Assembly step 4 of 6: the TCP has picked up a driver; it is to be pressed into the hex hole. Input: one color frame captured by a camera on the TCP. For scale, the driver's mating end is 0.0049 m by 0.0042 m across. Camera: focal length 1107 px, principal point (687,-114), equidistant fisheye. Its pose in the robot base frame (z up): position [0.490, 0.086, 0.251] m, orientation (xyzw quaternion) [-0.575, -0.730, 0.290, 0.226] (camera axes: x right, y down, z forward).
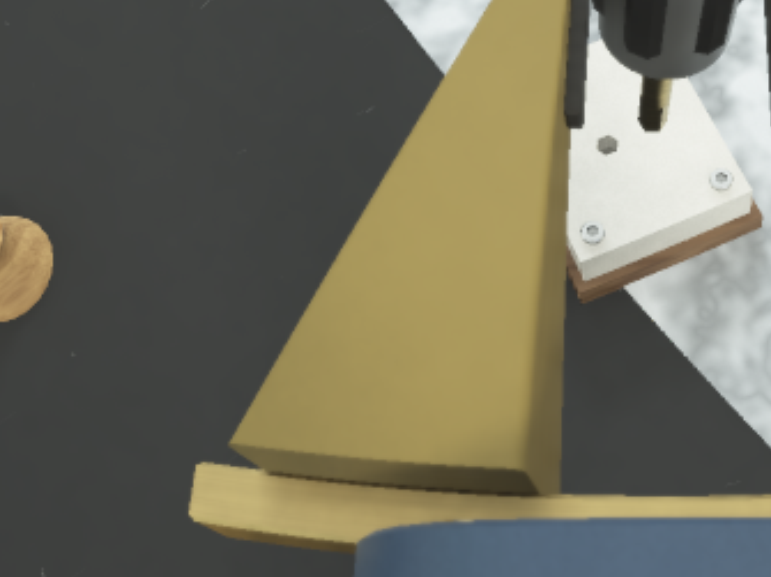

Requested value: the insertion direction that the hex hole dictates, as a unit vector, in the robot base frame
[0.00, 0.00, -1.00]

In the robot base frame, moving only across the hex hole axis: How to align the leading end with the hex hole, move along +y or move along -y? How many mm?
22.0 mm -y

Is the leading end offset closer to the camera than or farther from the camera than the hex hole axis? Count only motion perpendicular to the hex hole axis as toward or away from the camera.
closer

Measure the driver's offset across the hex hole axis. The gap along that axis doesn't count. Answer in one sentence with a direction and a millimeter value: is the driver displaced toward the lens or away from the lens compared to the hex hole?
It is displaced 38.3 mm toward the lens.

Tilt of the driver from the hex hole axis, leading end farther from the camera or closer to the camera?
farther

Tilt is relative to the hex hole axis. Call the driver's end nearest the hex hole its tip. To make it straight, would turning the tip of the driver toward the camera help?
Yes

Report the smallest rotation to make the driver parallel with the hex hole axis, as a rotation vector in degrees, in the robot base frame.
[6, -5, 0]
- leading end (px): (652,121)
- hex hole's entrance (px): (607,145)
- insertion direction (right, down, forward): [0.00, 0.68, 0.73]
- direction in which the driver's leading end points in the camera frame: [-0.08, 0.60, 0.79]
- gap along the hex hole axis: 72.7 mm
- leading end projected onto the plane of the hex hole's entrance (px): (661,286)
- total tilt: 8°
